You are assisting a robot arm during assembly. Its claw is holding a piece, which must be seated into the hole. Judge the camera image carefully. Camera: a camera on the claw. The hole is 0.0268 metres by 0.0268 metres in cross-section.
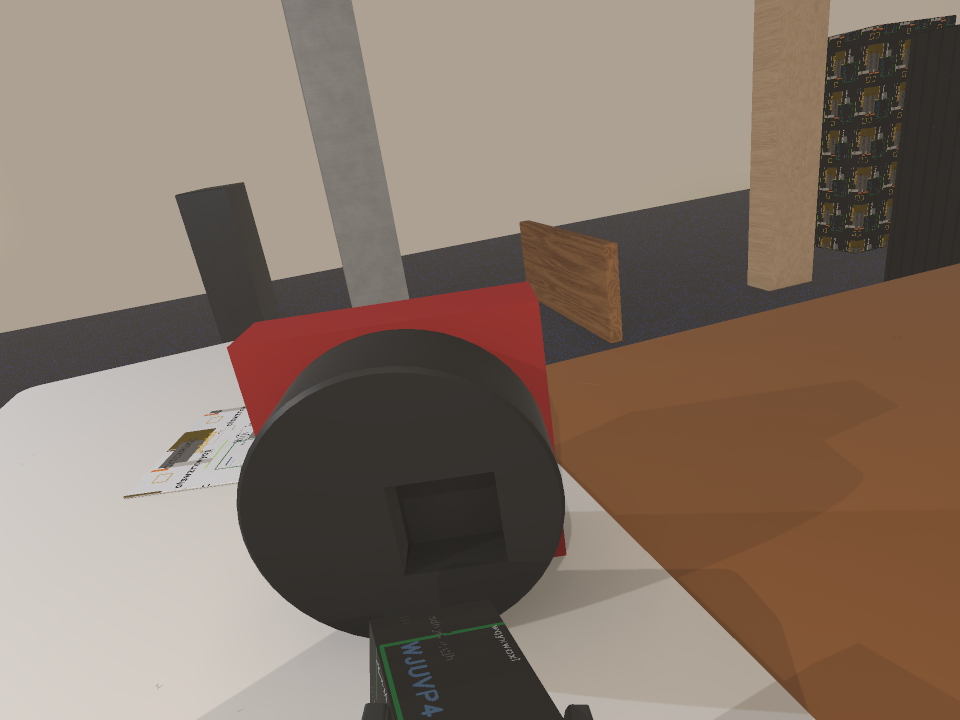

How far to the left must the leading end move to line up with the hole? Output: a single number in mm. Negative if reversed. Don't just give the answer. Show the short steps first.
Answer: Leading end at (430, 664), hole at (447, 525)
Gap along the axis ≈ 46.5 mm
Pushed straight in, it lands at (438, 501)
Its miss has a component of 10.4 px to the left
Scale that way ≈ 4.08 px/mm
Offset = 10.4 / 4.08 = 2.5 mm
=> -2.5
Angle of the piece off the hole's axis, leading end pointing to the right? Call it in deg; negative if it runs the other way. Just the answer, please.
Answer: -16
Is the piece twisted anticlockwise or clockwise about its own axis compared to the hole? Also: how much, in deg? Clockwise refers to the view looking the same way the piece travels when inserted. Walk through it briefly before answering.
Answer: Across its leading end, its midline runs from (369, 676) to (487, 652)
Matched to the hole, that would run from (370, 688) to (486, 641)
So it's rolled about 12° clockwise
=> Clockwise, 12°
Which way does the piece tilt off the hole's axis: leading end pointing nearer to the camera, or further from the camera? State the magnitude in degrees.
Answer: Further, 12°
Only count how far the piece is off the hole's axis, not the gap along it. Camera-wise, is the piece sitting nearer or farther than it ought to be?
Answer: nearer
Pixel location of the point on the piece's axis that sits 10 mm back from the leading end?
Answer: (446, 707)
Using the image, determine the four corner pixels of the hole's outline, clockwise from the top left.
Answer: (383, 487), (494, 471), (508, 561), (404, 575)
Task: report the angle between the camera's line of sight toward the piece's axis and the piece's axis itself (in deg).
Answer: 40°
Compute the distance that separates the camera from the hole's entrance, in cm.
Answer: 14.8 cm
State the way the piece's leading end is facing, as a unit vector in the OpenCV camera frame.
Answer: [-0.33, -0.16, 0.93]
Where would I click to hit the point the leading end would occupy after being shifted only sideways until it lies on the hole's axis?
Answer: (444, 694)
